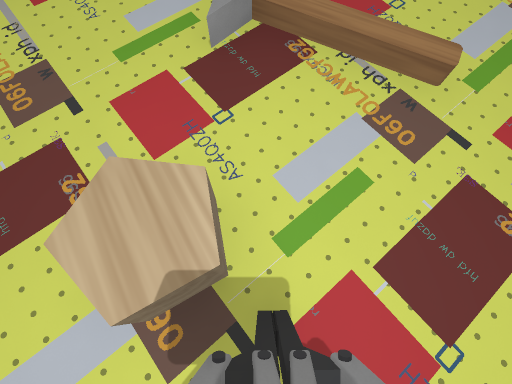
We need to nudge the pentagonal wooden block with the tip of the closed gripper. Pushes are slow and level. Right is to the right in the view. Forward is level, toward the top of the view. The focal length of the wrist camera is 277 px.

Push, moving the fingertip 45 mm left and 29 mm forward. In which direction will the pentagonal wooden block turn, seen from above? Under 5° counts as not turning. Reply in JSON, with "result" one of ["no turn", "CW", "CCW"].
{"result": "no turn"}
